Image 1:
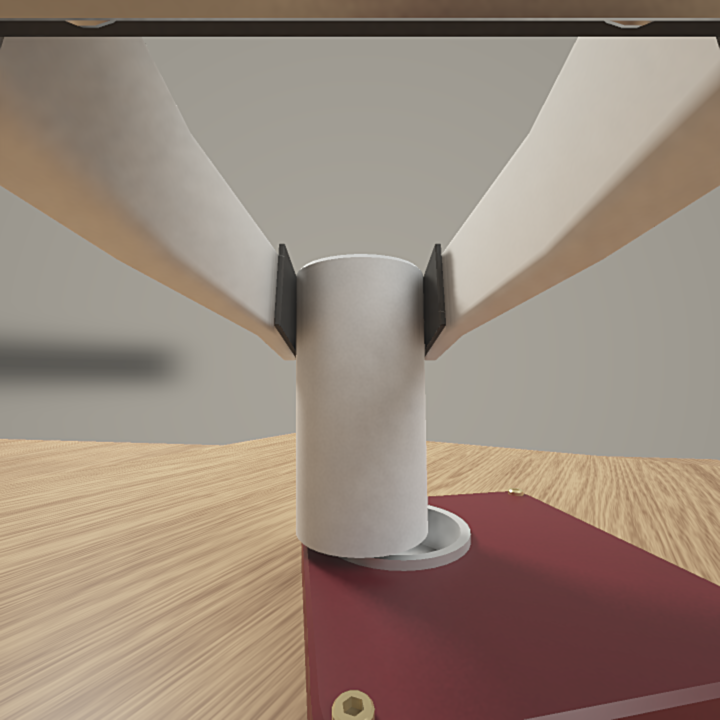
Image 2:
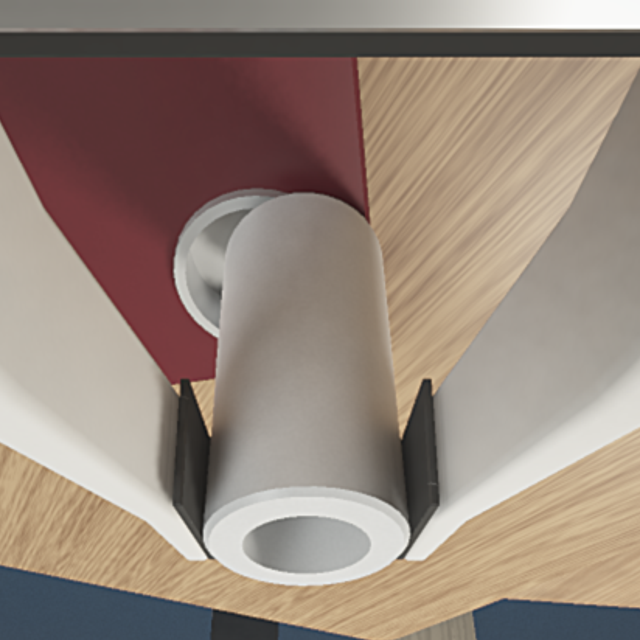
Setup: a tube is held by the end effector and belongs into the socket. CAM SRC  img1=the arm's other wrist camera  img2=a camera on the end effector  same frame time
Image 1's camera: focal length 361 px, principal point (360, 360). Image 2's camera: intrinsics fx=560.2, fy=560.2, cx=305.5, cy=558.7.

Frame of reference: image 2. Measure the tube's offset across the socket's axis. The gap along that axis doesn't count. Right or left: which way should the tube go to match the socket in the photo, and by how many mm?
Left, 10.1 mm

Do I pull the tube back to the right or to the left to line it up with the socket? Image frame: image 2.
left

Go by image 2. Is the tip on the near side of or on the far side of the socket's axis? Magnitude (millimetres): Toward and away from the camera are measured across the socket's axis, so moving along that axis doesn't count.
Near side, 4.6 mm
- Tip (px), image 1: (361, 526)
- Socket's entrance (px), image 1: (395, 525)
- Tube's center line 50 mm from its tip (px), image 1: (360, 357)
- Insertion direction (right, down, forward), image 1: [0.01, 1.00, -0.06]
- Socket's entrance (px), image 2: (263, 284)
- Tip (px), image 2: (303, 272)
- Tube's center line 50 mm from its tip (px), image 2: (305, 437)
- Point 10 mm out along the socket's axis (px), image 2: (262, 312)
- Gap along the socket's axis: 1.3 mm
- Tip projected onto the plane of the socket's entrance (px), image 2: (303, 269)
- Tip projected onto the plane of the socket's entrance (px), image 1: (361, 530)

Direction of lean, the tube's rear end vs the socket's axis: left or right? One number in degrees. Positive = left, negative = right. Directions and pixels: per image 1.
0
